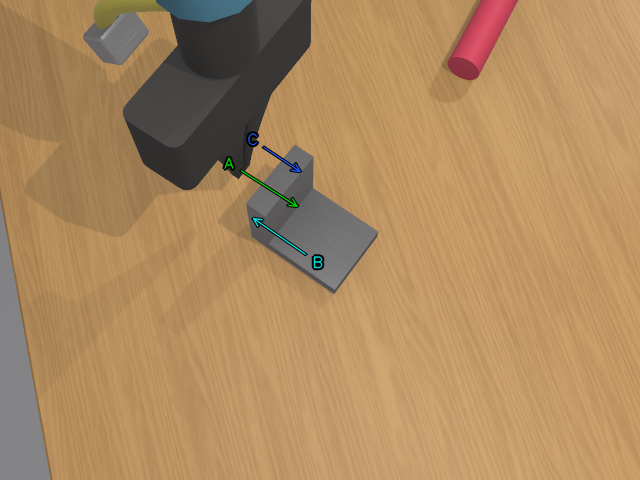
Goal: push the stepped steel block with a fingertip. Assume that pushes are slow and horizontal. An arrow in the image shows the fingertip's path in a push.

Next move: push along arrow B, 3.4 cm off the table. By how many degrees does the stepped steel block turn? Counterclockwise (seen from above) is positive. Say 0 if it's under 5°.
-27
